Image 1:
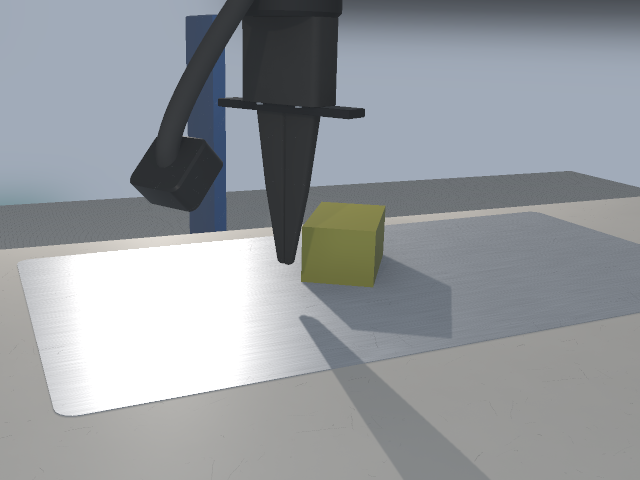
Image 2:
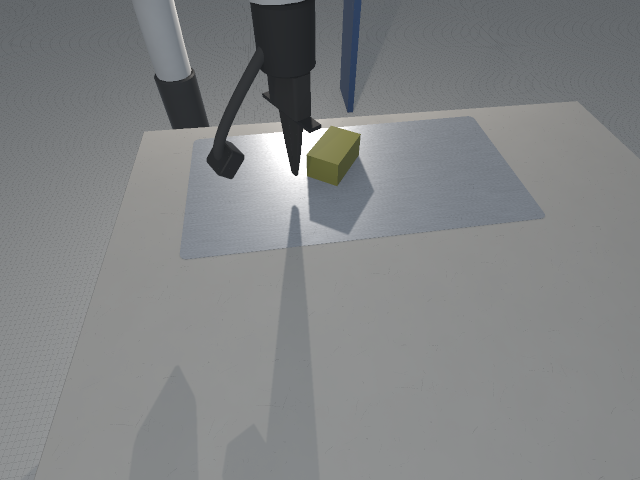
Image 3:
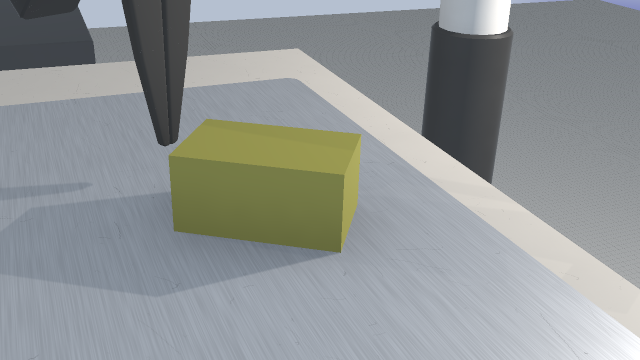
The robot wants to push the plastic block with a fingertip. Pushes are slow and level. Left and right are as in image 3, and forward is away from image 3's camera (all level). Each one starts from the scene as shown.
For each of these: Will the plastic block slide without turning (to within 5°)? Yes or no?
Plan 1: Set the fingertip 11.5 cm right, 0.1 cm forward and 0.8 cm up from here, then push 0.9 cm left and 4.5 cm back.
No
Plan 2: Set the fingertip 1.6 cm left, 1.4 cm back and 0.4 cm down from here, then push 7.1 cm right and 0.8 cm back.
No
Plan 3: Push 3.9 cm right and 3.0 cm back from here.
Yes
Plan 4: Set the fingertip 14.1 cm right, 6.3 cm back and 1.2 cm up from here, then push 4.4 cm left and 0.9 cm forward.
Yes
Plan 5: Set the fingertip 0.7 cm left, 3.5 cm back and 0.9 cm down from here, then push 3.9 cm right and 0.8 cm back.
Yes
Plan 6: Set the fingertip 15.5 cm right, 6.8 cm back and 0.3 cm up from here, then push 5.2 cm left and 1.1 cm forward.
Yes
